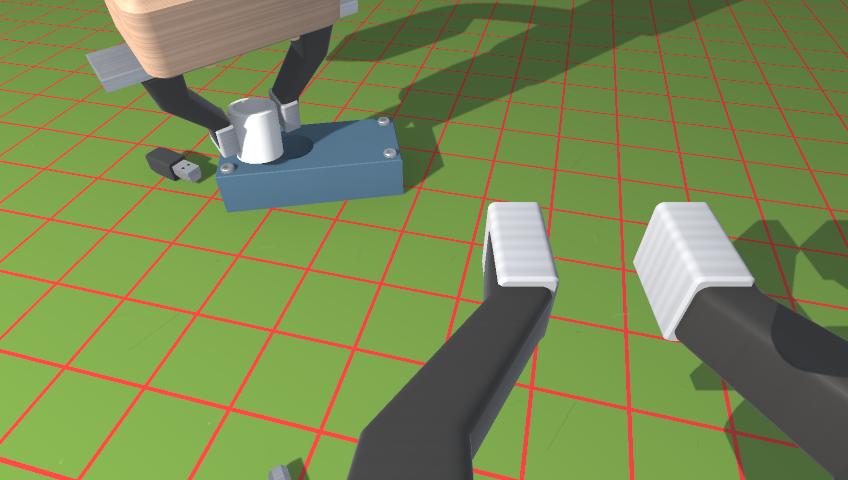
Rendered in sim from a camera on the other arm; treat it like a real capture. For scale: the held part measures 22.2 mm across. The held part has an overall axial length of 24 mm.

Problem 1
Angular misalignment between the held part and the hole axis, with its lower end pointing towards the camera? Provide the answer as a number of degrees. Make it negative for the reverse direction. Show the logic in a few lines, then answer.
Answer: If it were straight, the held part would be seen about 57° from end-on
It's seen about 63° from end-on
Its top leans 63 - 57 = 6° further from the camera, so its lower end points nearer to the camera
Final answer: +6
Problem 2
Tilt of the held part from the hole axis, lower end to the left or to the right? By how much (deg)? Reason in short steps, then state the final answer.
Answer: Lower end at (260, 152)
20 mm back along its center line: (253, 114)
If it were straight, that would be at (250, 117)
The difference has a component of 3.0 px to the right
At about 2.21 px/mm, that's 3.0 / 2.21 = 1.4 mm
Its top leans asin(1.4 / 20) = 4° that way, so its lower end points to the left
Final answer: 4° left
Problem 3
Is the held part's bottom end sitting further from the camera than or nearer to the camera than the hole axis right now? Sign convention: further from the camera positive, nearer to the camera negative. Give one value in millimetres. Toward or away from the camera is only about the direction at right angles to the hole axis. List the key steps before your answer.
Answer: Lower end at (260, 152), hole at (291, 146)
Gap along the axis ≈ 4.1 mm
Pushed straight in, it lands at (262, 159)
Its miss has a component of 7.2 px nearer to the camera
Scale that way ≈ 1.1 px/mm
Offset = 7.2 / 1.1 = 6.5 mm
Final answer: -6.5
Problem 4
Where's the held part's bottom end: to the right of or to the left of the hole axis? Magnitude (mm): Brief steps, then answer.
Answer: Lower end at (260, 152), hole at (291, 146)
Gap along the axis ≈ 4.1 mm
Pushed straight in, it lands at (262, 159)
Its miss has a component of 31.8 px to the left
Scale that way ≈ 2.02 px/mm
Offset = 31.8 / 2.02 = 15.7 mm
Final answer: 15.7 mm left
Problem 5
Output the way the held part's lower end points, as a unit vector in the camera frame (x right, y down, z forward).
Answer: [-0.03, 0.80, 0.60]
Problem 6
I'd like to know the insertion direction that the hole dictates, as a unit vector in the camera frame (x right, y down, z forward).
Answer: [0.00, 0.72, 0.70]
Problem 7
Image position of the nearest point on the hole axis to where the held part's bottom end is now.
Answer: (290, 140)
